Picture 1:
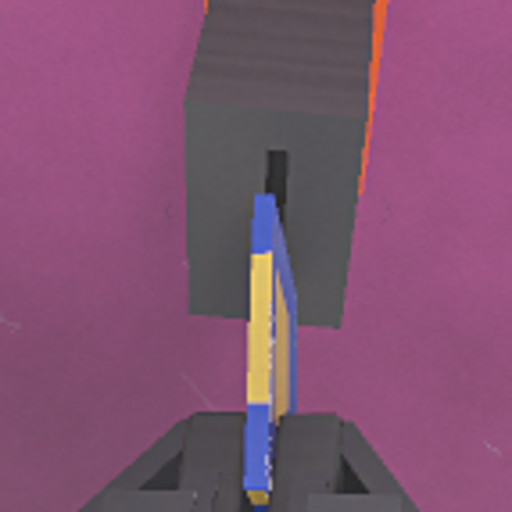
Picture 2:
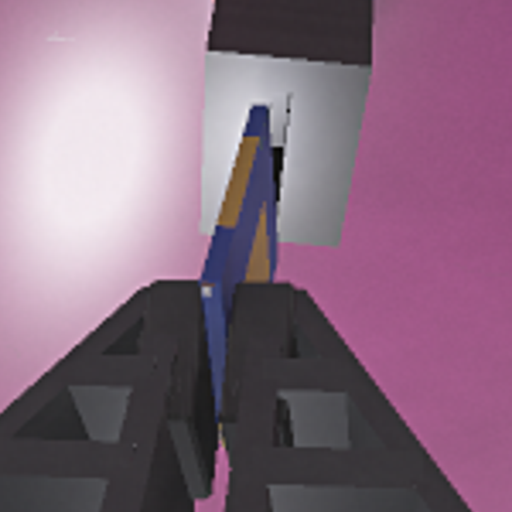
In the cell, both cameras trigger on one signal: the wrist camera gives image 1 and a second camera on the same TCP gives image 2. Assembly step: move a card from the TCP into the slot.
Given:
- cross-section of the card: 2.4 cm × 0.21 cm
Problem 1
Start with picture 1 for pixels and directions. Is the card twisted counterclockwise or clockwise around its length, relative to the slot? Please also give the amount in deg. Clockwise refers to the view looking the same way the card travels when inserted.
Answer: counterclockwise, 8°

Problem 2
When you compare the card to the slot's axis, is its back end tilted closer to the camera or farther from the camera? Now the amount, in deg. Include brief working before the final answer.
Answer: If it were straight, the card would be seen about 47° from end-on
It's seen about 60° from end-on
Its back end leans 60 - 47 = 13° farther from the camera, so its leading end points closer to the camera
Answer: farther, 13°

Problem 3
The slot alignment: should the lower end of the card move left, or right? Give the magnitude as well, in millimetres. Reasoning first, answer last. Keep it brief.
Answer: Leading end at (277, 249), slot at (273, 226)
Gap along the axis ≈ 4.0 mm
Pushed straight in, it lands at (280, 225)
Its miss has a component of 6.6 px right
Scale that way ≈ 8.44 px/mm
Offset = 6.6 / 8.44 = 0.8 mm
Answer: left, 0.8 mm

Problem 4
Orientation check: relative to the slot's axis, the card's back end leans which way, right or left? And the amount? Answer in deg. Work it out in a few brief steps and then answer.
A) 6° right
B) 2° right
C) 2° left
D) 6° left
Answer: Leading end at (277, 249)
20 mm back along its center line: (274, 413)
If it were straight, that would be at (258, 391)
The difference has a component of 18.9 px right
At about 9.59 px/mm, that's 18.9 / 9.59 = 2.0 mm
Its back end leans asin(2.0 / 20) = 6° that way, so its leading end points left
Answer: A
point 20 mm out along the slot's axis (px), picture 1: (254, 362)
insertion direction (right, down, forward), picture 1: [0.07, -0.69, 0.72]
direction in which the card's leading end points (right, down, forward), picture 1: [0.00, -0.84, 0.55]
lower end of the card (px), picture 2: (266, 182)
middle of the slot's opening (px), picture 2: (274, 157)
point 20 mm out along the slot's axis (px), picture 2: (262, 286)
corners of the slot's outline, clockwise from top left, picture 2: (271, 91), (291, 93), (277, 216), (260, 214)
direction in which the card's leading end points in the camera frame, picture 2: [0.14, -0.51, 0.85]
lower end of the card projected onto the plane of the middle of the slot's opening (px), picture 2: (268, 158)

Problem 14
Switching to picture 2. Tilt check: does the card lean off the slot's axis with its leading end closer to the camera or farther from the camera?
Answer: farther

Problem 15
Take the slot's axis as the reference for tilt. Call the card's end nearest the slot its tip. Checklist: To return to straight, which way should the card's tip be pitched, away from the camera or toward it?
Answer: The tip should be pitched 13° toward the camera.
